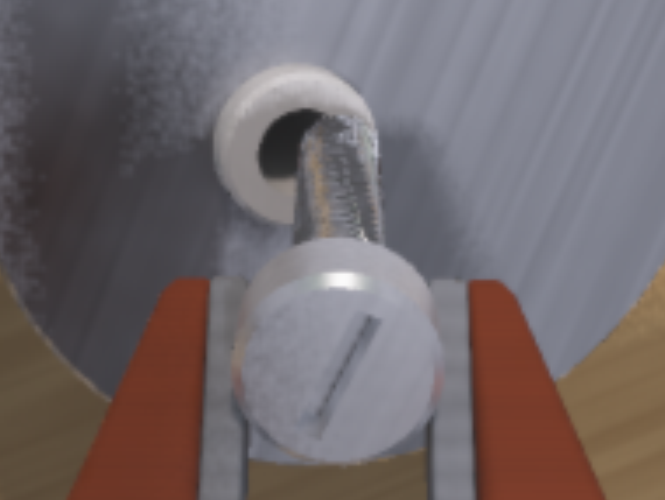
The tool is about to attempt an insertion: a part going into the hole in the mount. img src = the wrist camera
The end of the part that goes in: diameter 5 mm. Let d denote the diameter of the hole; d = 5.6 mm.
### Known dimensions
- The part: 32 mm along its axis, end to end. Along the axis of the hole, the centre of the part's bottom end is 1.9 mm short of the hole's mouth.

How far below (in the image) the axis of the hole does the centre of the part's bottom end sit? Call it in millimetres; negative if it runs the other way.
0
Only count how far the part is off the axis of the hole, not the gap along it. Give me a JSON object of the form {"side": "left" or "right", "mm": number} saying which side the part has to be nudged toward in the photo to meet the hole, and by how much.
{"side": "left", "mm": 2}
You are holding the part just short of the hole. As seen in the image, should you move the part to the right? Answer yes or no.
No
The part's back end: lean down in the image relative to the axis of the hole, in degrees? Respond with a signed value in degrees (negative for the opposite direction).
0
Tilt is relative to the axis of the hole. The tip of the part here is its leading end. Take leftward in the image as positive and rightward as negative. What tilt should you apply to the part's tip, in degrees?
18°
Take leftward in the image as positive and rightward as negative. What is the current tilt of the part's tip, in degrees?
-18°
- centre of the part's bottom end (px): (339, 152)
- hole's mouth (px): (301, 153)
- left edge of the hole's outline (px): (257, 157)
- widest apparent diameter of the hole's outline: 91 px
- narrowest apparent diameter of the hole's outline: 83 px
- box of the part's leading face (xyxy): [299, 114, 379, 189]
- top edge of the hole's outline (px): (301, 108)
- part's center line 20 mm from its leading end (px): (338, 274)
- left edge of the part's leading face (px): (299, 152)
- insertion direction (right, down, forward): [-0.30, -0.35, 0.89]
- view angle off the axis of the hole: 24°
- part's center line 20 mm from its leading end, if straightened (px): (460, 264)
